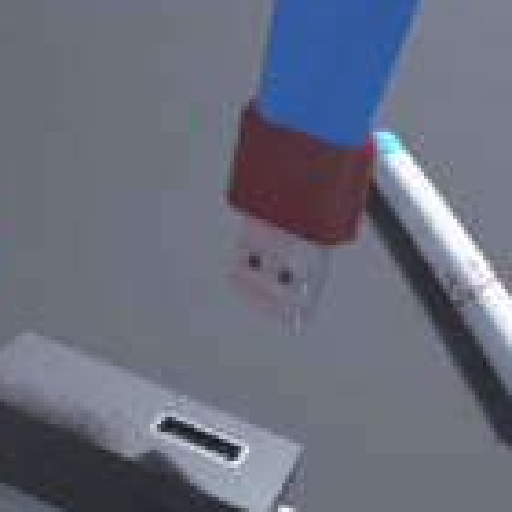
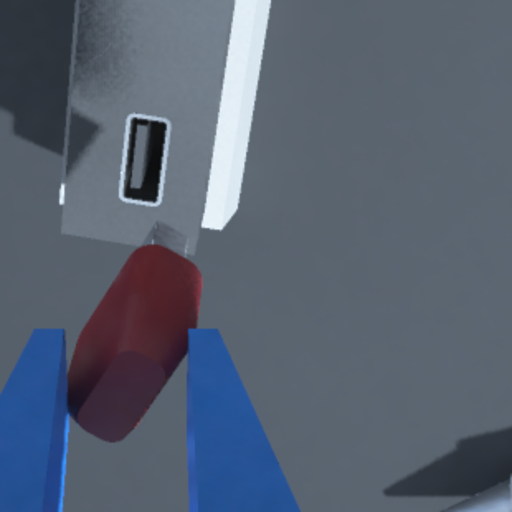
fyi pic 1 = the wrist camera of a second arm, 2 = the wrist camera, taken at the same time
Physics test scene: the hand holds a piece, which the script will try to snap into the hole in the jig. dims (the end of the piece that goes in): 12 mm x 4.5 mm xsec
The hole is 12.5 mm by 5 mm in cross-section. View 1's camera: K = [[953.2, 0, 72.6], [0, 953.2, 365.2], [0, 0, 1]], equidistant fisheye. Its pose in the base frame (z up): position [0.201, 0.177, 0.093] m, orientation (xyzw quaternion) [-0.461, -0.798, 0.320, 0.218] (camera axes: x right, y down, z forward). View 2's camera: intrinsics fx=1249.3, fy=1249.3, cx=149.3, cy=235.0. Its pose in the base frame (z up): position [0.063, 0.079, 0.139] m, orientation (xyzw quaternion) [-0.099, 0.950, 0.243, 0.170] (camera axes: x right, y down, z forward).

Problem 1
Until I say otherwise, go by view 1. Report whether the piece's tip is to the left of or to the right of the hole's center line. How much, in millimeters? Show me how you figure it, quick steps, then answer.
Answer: Leading end at [271, 305], hole at [199, 438]
Gap along the axis ≈ 21.3 mm
Pushed straight in, it lands at [231, 434]
Its miss has a component of 28.9 px to the right
Scale that way ≈ 7.0 px/mm
Offset = 28.9 / 7.0 = 4.1 mm
Answer: 4.1 mm right

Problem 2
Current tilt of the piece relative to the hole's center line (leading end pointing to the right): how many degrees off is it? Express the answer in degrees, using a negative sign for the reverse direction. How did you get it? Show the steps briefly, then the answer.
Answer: Leading end at [271, 305]
20 mm back along its center line: [301, 161]
If it were straight, that would be at [312, 166]
The difference has a component of 11.1 px to the left
At about 8.01 px/mm, that's 11.1 / 8.01 = 1.4 mm
Its tail end leans asin(1.4 / 20) = 4° that way, so its leading end points to the right
Answer: 4

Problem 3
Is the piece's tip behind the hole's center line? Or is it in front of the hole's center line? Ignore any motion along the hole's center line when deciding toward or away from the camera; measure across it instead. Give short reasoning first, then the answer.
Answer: View 1: leading end at [271, 305], hole at [199, 438]
View 2: leading end at [149, 265], hole at [144, 160]
Let g be the gap along the axis, d the offset away from view 1's camera, and s the offset to the right in view 1
s ≈ 4.1 mm
In view 1 it looks 19.5 mm out along the axis: 0.83 g + 0.56 d - 0.01 s = 19.5
In view 2 it looks 4.7 mm across the axis (right is positive): 0.93 d + 0.36 s = 4.7
Solving: g = 21.2 mm, d = 3.5 mm
Answer: Behind

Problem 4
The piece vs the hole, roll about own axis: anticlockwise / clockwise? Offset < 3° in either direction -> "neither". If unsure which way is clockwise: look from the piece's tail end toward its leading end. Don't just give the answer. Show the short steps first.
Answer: Across its leading end, its midline runs from [238, 288] to [306, 324]
Matched to the hole, that would run from [229, 293] to [314, 319]
So it's rolled about 23° clockwise
Answer: Clockwise

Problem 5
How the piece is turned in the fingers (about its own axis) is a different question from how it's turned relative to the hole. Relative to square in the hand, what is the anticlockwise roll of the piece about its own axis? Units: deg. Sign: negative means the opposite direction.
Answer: -30

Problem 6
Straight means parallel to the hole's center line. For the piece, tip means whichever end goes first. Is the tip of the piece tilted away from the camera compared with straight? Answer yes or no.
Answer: no
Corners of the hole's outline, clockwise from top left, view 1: [166, 414], [245, 447], [234, 464], [153, 429]
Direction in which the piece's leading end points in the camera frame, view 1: [-0.12, 0.88, 0.47]
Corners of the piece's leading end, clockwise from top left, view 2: [157, 218], [189, 236], [141, 309], [109, 292]
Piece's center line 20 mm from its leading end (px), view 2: [131, 345]
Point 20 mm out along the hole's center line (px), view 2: [120, 230]
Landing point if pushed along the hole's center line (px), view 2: [171, 187]
